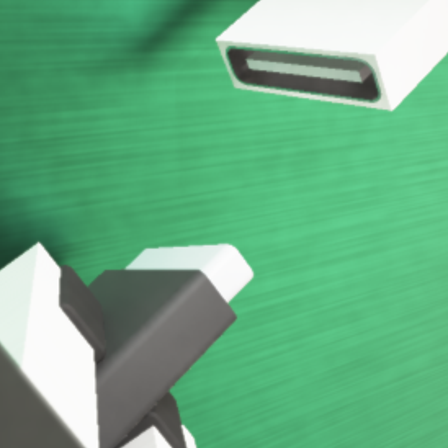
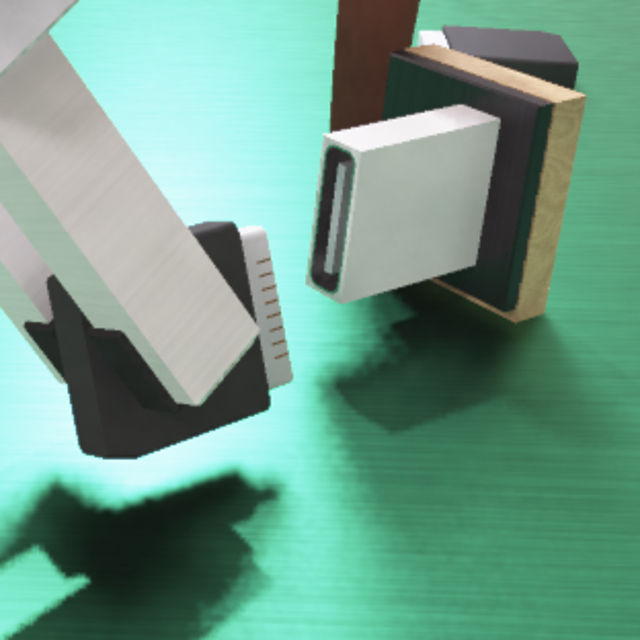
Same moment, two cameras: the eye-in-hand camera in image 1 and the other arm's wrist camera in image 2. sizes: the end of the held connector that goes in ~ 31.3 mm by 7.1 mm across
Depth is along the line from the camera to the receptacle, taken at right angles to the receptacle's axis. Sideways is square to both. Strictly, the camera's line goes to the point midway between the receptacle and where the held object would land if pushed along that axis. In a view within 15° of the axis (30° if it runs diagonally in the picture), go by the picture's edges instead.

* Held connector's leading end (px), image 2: (269, 304)
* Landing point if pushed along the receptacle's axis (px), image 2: (391, 269)
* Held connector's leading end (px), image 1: (195, 261)
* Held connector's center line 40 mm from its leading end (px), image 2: (103, 358)
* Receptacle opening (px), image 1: (298, 72)
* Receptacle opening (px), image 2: (332, 220)
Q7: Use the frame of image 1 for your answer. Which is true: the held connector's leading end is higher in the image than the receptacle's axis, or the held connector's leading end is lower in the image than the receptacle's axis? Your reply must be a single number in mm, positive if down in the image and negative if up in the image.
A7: 10.8
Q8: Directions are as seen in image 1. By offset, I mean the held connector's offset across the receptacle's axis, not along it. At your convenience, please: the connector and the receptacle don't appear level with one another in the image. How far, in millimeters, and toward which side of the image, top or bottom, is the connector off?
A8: Toward the bottom, 10.8 mm
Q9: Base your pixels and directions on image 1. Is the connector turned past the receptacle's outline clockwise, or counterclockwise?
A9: counterclockwise
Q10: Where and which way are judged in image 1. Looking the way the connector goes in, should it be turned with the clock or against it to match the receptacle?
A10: With it
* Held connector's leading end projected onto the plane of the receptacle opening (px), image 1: (307, 148)
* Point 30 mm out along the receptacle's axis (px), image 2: (222, 248)
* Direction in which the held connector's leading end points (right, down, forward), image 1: [0.70, -0.61, 0.37]
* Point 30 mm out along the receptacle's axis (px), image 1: (187, 177)
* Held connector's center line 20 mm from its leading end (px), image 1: (116, 339)
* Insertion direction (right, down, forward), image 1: [0.68, -0.61, 0.40]
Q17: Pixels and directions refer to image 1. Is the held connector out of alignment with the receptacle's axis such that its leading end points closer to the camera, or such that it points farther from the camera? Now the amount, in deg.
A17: Closer, 2°
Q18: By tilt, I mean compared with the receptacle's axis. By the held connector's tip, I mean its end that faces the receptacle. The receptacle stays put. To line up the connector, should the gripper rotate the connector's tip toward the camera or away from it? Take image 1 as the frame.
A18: Rotate the tip 2° away from the camera.
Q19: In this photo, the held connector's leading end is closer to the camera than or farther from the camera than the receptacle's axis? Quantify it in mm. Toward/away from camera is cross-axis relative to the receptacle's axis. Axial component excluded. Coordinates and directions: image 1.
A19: Farther, 14.5 mm
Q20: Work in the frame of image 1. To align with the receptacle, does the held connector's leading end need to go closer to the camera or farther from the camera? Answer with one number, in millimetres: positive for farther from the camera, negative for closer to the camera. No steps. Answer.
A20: -14.5
